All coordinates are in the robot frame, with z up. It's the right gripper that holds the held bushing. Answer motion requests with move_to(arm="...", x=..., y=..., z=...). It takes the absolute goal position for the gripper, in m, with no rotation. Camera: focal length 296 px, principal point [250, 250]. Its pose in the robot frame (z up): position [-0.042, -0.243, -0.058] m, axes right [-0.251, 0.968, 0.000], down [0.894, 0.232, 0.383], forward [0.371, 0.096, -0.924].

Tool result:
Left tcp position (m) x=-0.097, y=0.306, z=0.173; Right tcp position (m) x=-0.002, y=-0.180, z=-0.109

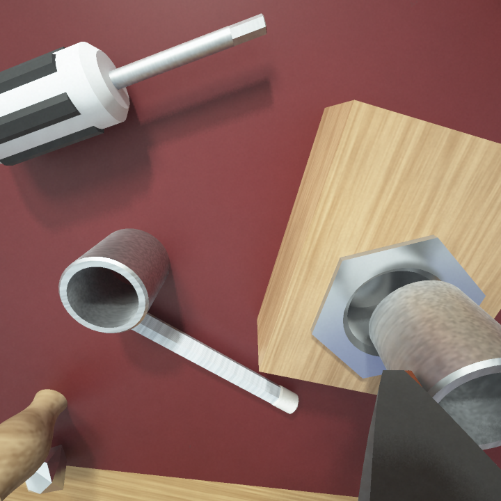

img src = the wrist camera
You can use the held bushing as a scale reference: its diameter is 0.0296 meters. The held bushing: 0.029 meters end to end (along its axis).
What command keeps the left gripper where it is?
move_to(arm="left", x=-0.097, y=0.306, z=0.173)
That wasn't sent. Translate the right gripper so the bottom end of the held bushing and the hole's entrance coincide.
move_to(arm="right", x=0.000, y=-0.183, z=-0.114)
